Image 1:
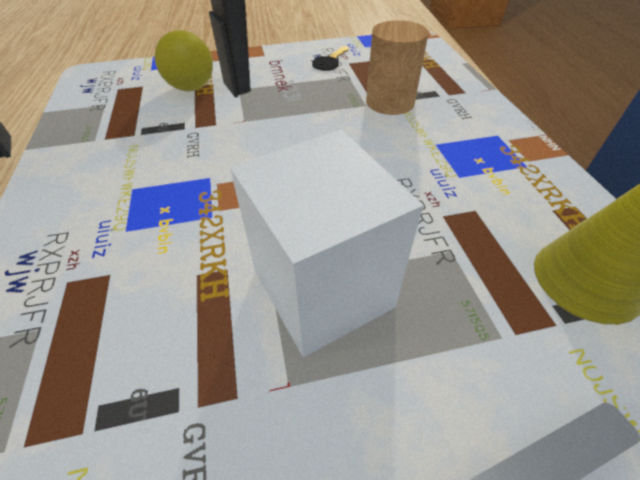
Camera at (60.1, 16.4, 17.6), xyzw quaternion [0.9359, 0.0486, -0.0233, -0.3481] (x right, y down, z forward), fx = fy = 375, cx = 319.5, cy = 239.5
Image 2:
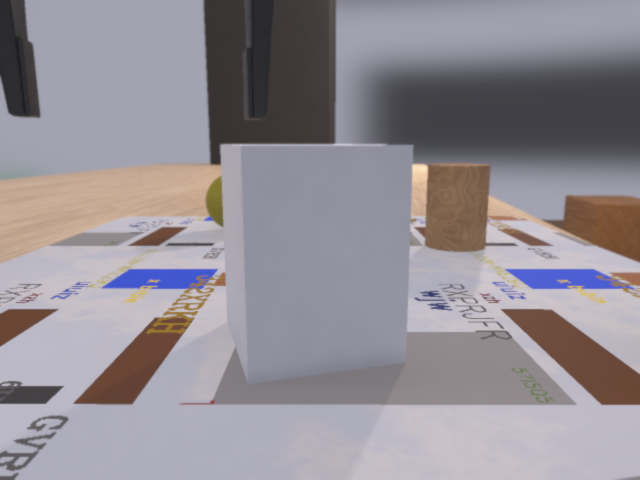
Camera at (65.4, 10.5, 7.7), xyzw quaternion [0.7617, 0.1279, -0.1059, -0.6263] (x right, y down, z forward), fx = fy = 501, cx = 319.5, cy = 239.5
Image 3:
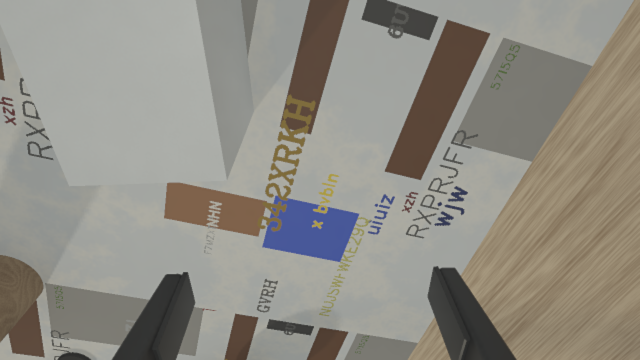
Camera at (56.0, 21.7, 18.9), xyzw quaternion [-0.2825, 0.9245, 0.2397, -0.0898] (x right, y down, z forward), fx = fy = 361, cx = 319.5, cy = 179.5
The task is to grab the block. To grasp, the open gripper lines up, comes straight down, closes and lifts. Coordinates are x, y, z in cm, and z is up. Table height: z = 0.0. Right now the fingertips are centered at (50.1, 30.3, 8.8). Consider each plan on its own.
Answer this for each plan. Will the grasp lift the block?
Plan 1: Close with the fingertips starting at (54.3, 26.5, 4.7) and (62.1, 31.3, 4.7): Yes
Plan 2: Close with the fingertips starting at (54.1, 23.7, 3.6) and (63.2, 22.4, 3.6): No
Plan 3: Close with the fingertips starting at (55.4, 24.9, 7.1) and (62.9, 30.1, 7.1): Yes
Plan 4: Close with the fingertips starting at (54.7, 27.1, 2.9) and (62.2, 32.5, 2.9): Yes
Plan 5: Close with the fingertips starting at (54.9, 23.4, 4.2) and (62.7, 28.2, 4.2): Yes
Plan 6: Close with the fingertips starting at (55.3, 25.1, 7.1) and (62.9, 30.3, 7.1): Yes
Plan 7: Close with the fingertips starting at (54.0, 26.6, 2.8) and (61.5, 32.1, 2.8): Yes
